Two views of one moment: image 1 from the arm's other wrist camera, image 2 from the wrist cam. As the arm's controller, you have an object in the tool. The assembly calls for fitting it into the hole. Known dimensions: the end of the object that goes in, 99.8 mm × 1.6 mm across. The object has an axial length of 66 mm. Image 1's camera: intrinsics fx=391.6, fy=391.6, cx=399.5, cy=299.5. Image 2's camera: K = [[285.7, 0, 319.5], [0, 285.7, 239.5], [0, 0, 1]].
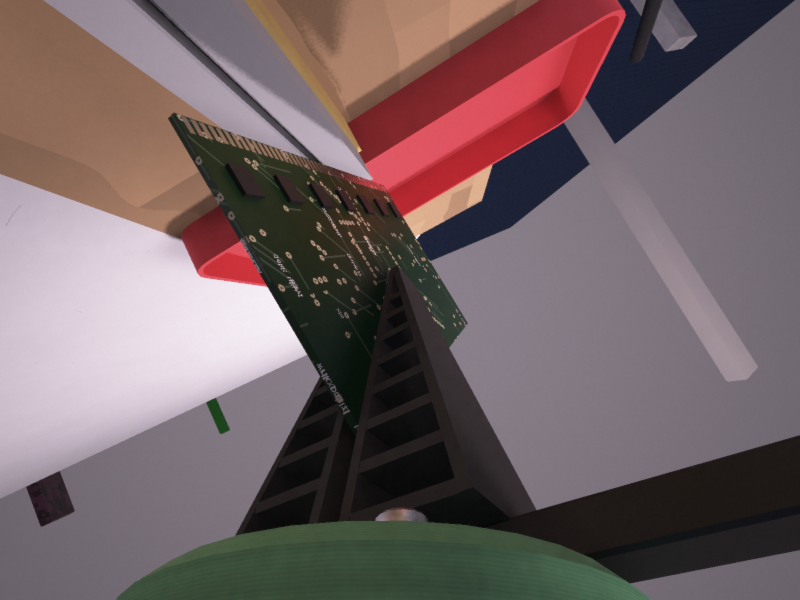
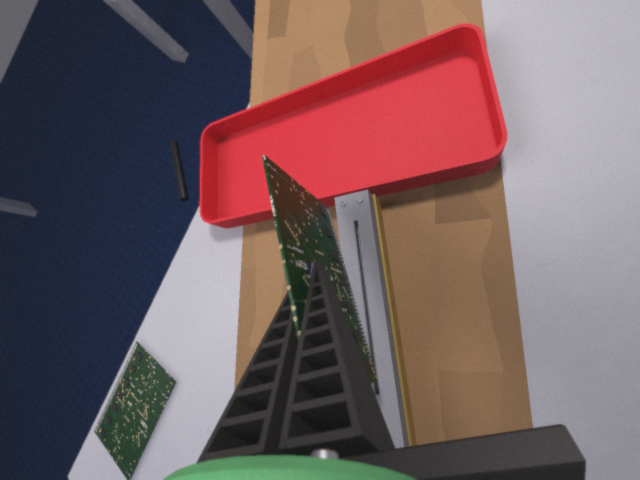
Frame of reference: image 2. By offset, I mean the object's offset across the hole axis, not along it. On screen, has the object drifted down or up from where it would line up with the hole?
Up
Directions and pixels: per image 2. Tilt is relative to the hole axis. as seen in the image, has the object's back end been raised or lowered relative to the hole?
it's been raised.
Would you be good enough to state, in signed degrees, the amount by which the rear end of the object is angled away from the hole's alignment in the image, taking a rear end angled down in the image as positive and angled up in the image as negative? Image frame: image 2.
-5°
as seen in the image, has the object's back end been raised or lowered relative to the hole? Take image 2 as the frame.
it's been raised.
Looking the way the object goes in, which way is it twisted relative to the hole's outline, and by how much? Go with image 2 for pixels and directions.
Counterclockwise, 11°
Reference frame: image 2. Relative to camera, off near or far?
Far
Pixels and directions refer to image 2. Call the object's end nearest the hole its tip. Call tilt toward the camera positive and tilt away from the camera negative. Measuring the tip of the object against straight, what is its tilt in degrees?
+3°
